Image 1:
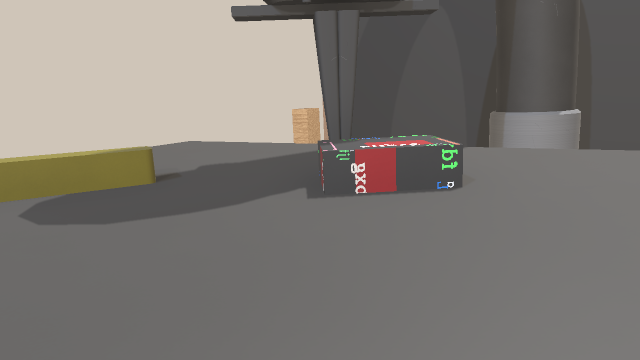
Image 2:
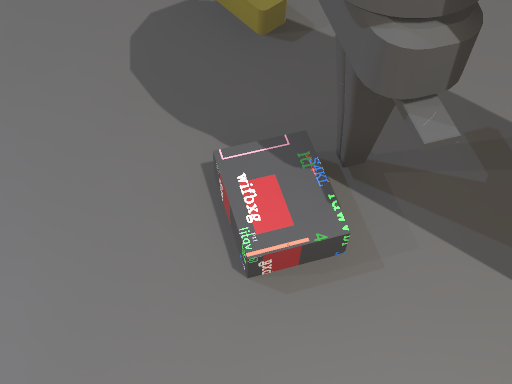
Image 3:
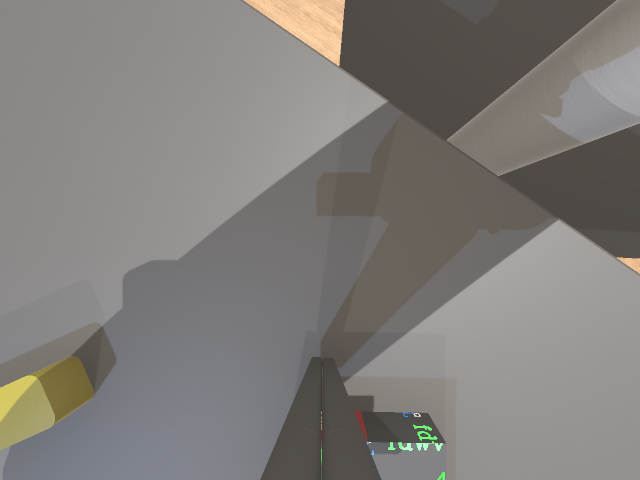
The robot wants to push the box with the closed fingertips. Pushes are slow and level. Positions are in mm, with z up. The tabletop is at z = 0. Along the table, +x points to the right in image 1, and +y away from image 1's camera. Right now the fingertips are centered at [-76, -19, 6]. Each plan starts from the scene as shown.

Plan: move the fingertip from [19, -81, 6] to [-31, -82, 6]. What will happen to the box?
It slides, and turns clockwise by about 10° (seen from above).

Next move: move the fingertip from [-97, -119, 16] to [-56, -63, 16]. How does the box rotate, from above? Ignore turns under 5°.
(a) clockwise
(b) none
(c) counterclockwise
a

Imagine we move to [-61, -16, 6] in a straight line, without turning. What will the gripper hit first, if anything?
Nothing
